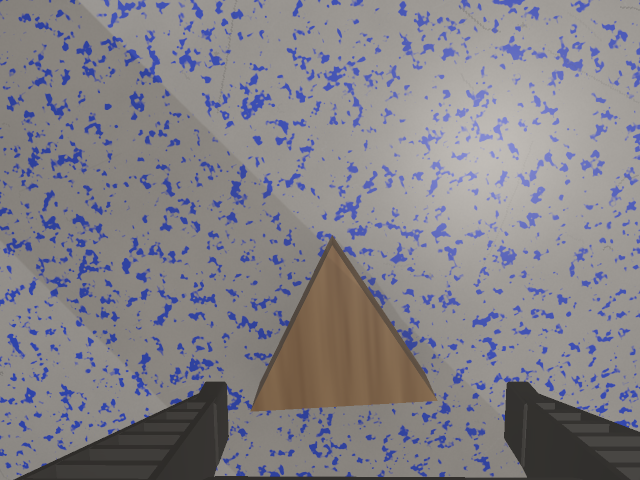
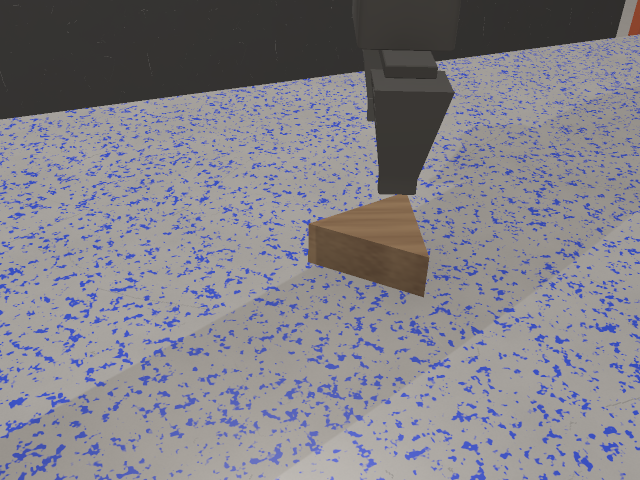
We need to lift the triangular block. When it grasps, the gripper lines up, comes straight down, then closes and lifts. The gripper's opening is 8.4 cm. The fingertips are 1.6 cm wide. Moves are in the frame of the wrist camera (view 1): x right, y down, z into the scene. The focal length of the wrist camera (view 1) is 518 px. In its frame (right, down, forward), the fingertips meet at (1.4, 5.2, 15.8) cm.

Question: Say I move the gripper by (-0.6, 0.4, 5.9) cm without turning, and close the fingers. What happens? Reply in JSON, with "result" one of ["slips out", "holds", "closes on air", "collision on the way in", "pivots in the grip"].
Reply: {"result": "holds"}
